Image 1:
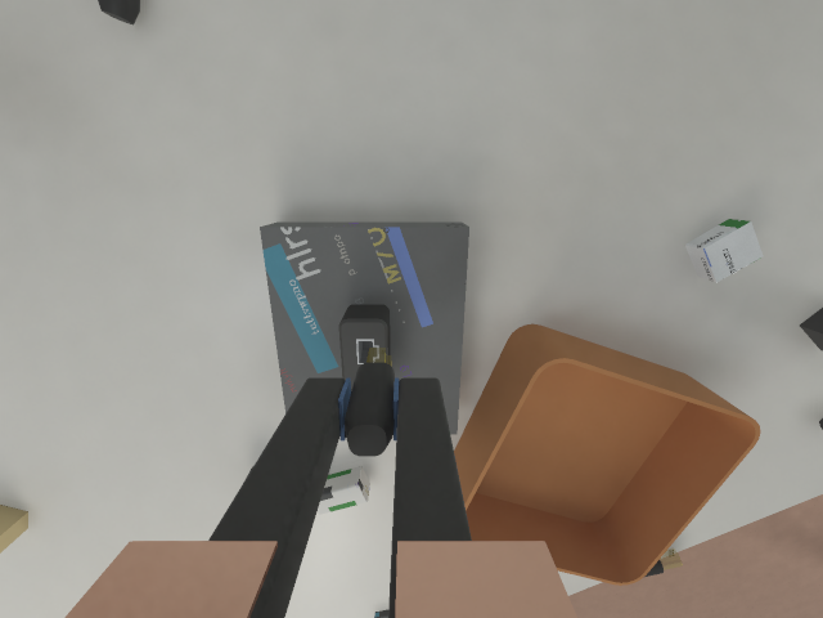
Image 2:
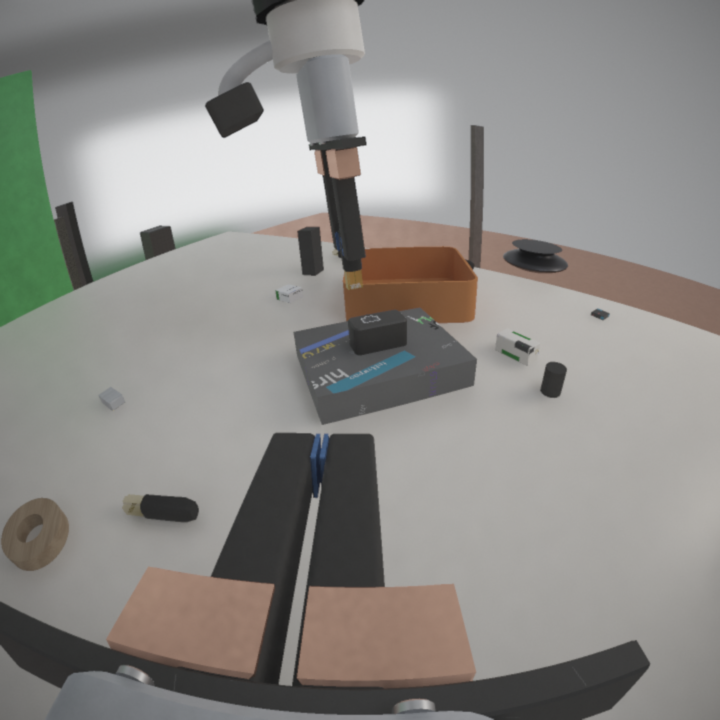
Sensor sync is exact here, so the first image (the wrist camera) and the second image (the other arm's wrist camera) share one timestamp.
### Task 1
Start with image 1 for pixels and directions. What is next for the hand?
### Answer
Tilt the held Ethernet plug's rear end 2° away from the camera, pivoting on its tip. Shift the held Ethernet plug 6.1 mm left and 10.4 mm away from the camera. Then slide it straight in.
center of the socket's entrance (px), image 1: (365, 352)
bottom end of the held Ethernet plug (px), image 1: (378, 360)
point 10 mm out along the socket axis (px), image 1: (363, 362)
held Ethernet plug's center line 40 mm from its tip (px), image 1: (370, 419)
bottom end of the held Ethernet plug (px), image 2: (354, 287)
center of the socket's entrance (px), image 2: (370, 319)
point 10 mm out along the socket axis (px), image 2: (369, 307)
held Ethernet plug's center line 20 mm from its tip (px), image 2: (351, 262)
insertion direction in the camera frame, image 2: [0.06, 0.85, 0.52]
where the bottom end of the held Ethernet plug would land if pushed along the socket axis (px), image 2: (356, 317)
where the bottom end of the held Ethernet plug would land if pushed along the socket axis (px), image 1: (382, 335)
